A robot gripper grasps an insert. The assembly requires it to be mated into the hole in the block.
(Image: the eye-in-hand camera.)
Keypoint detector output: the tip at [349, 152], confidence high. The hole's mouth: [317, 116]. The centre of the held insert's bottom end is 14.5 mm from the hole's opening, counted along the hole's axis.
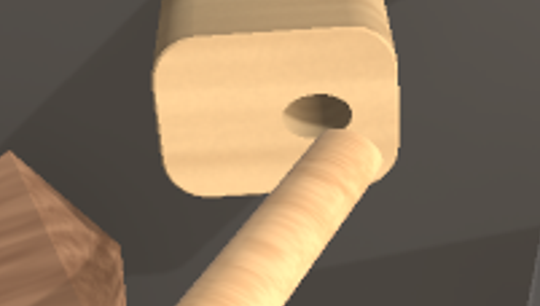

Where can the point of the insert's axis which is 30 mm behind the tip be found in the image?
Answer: [249, 281]

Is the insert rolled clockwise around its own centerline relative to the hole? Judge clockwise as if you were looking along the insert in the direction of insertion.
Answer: yes

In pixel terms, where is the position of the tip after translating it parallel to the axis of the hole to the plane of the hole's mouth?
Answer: [341, 96]

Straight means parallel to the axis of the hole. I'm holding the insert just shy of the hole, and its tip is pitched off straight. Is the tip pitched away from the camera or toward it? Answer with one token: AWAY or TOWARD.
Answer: AWAY

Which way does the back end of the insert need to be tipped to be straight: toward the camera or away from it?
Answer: The back end needs to be tipped away from the camera.

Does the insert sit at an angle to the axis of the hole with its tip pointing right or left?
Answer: right
